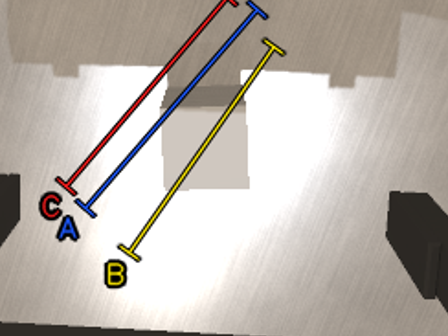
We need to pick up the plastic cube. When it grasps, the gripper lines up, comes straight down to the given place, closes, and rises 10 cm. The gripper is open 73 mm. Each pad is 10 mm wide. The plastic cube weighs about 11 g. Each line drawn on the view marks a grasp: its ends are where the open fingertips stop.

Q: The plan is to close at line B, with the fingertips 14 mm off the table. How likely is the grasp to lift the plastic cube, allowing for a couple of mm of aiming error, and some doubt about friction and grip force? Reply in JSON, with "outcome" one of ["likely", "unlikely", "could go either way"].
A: {"outcome": "likely"}
